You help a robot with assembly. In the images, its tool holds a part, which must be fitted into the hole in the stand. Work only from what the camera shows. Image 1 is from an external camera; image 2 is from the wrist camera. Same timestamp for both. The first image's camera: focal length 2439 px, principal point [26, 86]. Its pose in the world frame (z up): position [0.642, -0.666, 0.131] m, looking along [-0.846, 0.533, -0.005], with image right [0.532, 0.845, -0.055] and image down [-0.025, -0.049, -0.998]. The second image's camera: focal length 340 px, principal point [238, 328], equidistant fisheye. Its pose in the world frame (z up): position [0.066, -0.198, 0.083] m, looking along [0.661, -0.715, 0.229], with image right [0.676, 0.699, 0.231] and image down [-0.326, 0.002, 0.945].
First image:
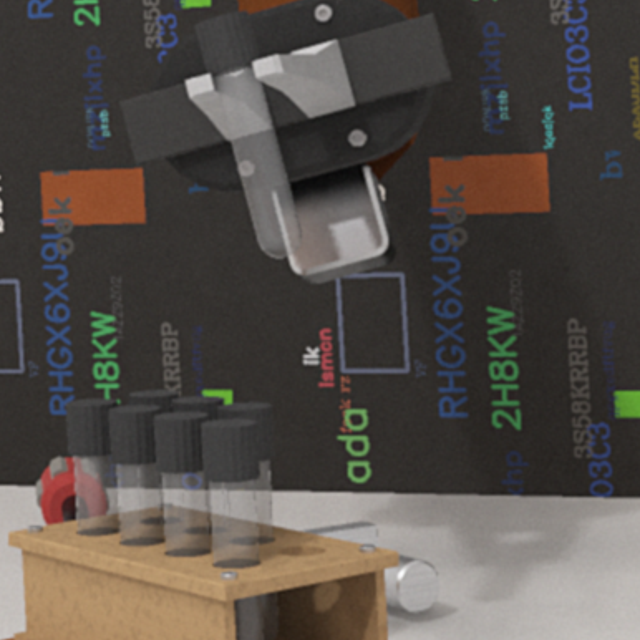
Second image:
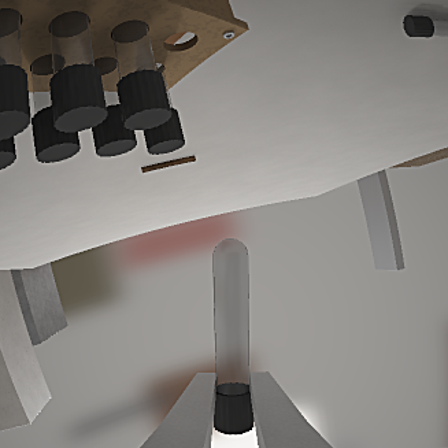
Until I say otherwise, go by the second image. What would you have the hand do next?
Tilt the part's tail end 13 degrees right and 4 degrees away from the camera, pivoting on its leading end. Then push it straight in.
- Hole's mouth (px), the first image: [301, 551]
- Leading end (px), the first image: [285, 256]
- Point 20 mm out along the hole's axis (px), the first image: [297, 474]
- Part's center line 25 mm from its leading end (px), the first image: [260, 163]
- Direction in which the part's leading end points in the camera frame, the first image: [0.25, 0.96, -0.11]
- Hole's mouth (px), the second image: [180, 42]
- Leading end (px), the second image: [230, 238]
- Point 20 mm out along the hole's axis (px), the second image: [191, 84]
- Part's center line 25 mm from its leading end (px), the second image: [231, 315]
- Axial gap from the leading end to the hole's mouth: 7.62 cm
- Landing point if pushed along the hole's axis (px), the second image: [180, 42]
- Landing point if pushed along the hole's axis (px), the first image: [301, 551]
